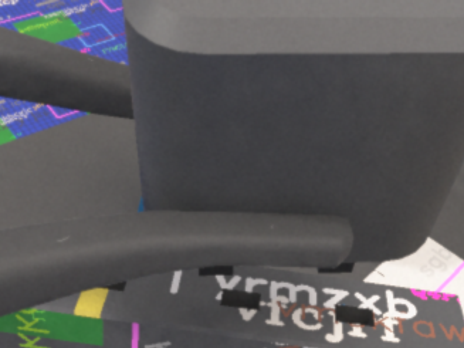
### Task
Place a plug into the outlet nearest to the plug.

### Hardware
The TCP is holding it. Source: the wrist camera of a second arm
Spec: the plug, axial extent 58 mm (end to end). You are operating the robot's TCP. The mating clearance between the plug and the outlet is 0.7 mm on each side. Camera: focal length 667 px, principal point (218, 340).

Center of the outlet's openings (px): (297, 307)
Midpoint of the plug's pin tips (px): (274, 267)
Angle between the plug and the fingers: 86°
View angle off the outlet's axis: 51°
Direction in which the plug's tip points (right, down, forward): [-0.03, 0.49, 0.87]
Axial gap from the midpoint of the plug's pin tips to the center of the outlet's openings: 7.5 mm
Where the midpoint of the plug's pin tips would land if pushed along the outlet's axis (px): (268, 298)
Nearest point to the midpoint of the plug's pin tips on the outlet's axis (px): (305, 276)
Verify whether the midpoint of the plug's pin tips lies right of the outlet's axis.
No
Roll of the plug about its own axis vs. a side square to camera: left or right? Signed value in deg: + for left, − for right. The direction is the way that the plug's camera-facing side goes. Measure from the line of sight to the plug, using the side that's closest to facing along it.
-13
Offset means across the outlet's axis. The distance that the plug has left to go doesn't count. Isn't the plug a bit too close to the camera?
No
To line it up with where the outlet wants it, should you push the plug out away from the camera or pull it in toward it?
Pull in
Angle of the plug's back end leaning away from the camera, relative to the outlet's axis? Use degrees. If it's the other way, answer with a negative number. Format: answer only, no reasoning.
-18
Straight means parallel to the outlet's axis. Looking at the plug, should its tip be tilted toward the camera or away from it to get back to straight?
toward
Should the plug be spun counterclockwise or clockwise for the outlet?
Clockwise
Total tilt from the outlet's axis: 18°
